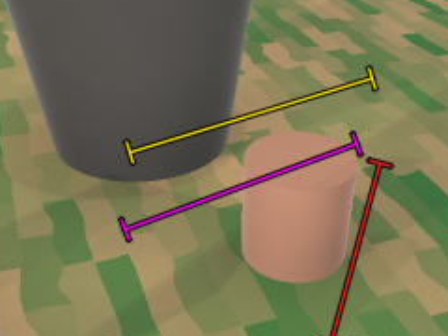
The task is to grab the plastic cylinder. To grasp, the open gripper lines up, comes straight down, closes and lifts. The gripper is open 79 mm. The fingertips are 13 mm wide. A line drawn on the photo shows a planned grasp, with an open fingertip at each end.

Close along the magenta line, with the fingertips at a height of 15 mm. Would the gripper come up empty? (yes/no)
yes
